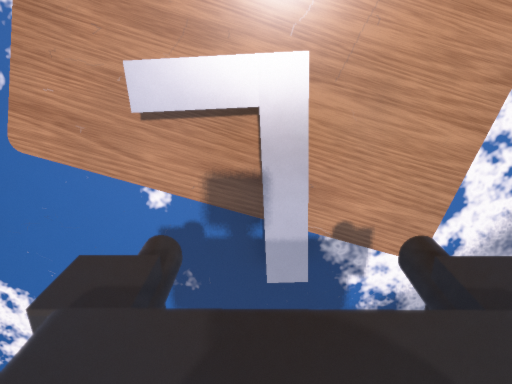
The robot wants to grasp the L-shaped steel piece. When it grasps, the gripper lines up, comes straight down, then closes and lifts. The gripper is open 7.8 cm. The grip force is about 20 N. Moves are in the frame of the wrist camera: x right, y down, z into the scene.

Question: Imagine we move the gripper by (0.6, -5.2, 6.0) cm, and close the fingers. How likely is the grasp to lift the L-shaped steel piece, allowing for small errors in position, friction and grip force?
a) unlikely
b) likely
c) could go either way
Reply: c

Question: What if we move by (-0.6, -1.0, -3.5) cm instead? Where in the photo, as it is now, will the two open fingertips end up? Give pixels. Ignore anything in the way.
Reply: (130, 239) and (429, 240)

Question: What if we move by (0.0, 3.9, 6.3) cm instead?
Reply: (207, 303) and (349, 304)

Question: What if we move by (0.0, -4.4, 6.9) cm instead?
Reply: (209, 154) and (345, 153)
